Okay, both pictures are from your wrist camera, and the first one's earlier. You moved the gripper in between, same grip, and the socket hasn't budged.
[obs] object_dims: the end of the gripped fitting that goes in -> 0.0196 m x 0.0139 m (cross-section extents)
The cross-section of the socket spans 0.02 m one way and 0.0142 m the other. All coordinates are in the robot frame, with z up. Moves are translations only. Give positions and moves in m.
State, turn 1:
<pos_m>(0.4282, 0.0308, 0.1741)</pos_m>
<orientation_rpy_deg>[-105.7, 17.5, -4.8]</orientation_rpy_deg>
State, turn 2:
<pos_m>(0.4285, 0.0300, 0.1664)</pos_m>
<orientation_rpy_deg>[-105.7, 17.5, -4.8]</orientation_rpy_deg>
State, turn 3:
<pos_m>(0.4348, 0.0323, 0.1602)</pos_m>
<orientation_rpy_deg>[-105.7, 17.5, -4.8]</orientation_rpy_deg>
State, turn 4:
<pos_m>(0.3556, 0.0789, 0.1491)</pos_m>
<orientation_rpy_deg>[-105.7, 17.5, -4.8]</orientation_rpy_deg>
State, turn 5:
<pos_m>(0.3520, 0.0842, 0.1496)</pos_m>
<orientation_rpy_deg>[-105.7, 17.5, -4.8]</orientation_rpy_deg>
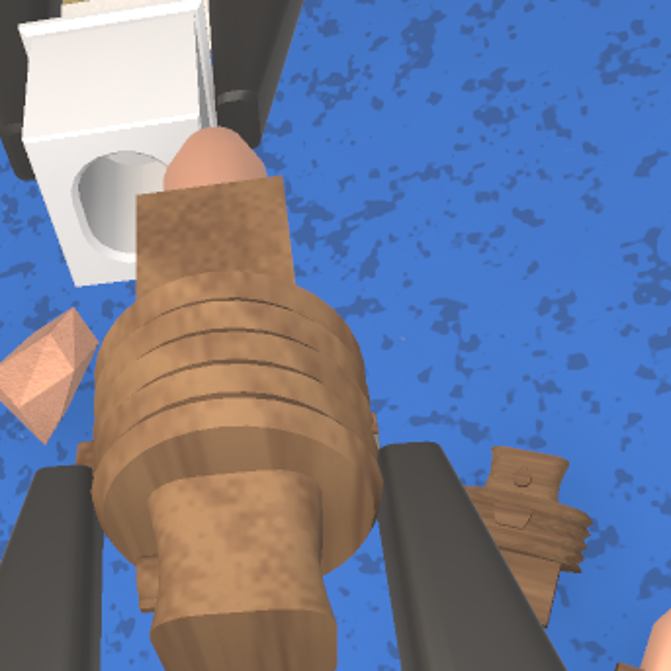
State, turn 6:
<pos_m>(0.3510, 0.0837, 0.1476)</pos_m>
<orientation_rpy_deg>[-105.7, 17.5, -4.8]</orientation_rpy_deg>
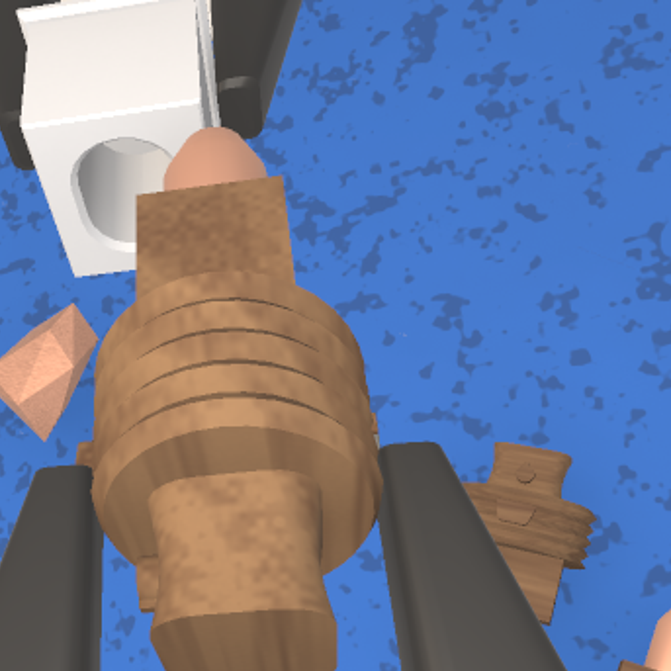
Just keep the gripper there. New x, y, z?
(0.3510, 0.0837, 0.1476)
